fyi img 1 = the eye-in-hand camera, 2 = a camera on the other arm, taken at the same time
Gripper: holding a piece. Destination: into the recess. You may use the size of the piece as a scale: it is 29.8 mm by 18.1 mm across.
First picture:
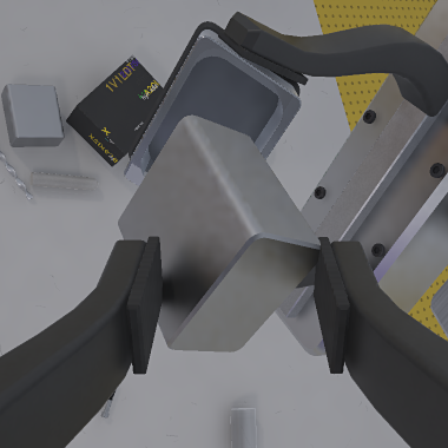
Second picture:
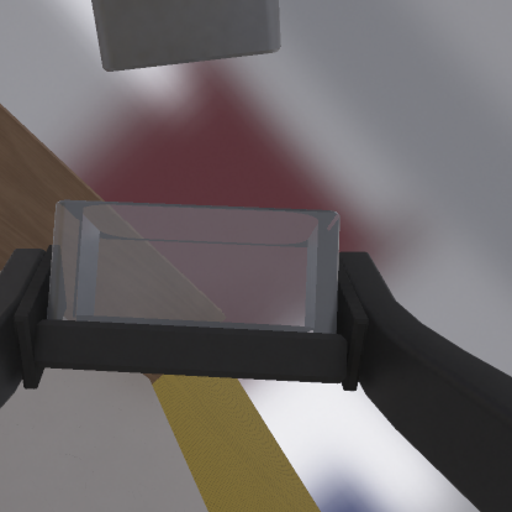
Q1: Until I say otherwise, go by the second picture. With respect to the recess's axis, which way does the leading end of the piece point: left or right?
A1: right

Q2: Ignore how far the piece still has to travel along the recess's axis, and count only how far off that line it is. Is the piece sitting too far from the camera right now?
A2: Yes

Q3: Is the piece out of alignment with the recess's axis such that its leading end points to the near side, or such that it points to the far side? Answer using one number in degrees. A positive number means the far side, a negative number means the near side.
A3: 32

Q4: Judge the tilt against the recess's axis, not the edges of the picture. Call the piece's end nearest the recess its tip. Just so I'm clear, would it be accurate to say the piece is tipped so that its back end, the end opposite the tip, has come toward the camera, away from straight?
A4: Yes

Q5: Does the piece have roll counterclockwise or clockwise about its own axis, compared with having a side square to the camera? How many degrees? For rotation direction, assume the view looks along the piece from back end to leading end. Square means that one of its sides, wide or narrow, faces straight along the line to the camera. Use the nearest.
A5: clockwise, 2 deg

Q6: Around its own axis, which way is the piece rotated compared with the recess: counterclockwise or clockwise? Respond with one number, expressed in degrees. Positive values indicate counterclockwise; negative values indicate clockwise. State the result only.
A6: 1
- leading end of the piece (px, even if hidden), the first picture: (183, 181)
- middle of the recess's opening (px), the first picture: (210, 140)
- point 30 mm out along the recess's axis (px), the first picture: (206, 176)
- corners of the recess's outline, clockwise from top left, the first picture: (205, 46), (292, 104), (215, 222), (132, 174)
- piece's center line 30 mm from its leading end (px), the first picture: (240, 289)
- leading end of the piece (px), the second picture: (192, 57)
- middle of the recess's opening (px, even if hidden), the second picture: (200, 226)
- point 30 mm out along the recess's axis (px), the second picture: (210, 52)
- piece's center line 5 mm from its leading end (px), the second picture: (189, 26)
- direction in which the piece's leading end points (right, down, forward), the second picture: [0.11, 0.89, 0.44]
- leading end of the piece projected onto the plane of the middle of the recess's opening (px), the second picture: (182, 230)
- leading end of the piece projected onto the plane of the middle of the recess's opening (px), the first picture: (192, 143)

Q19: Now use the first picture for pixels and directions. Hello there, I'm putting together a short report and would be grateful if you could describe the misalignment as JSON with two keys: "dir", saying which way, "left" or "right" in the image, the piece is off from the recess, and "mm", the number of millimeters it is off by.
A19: {"dir": "left", "mm": 5}

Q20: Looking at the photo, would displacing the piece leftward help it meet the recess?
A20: No
